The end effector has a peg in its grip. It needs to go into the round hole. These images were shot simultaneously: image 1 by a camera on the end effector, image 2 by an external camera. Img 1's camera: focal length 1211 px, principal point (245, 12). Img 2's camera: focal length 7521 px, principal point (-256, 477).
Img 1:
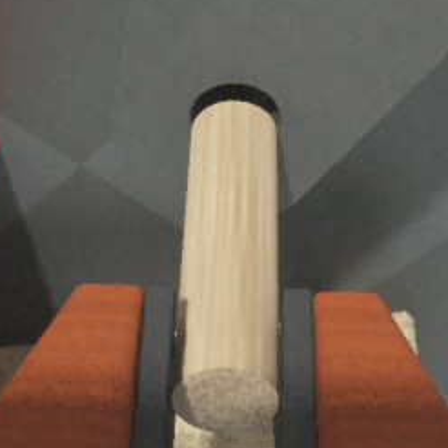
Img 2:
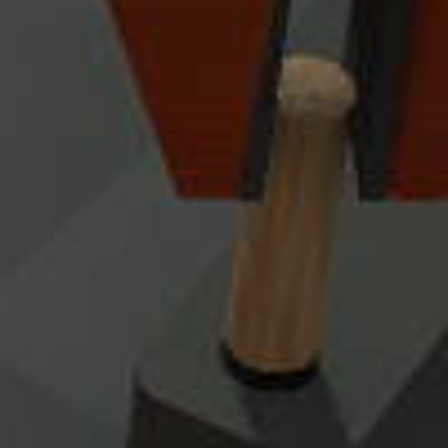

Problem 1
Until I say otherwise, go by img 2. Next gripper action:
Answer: It's lined up and straight, so guide it straight in.
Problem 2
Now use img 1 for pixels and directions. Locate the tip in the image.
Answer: (234, 133)
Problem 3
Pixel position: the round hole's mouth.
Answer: (235, 119)
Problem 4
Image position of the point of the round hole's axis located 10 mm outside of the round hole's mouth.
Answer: (232, 191)
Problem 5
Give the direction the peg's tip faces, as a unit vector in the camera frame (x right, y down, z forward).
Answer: [0.02, -0.60, 0.80]
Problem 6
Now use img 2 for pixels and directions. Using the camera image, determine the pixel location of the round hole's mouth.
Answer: (270, 355)
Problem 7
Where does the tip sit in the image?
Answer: (272, 339)
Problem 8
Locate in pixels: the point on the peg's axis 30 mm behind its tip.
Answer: (306, 97)
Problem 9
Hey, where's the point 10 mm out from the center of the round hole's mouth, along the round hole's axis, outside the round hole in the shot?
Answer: (281, 277)
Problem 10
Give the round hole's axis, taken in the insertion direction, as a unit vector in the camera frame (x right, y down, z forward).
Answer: [-0.05, 0.69, 0.72]
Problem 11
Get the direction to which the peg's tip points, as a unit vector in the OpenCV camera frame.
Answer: [-0.05, 0.69, 0.72]
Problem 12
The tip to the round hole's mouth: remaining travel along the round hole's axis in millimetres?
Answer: 2.1 mm
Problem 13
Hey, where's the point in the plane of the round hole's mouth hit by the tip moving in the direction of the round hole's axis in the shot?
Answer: (270, 355)
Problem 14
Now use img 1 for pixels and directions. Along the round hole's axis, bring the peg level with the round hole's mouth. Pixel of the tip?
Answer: (234, 119)
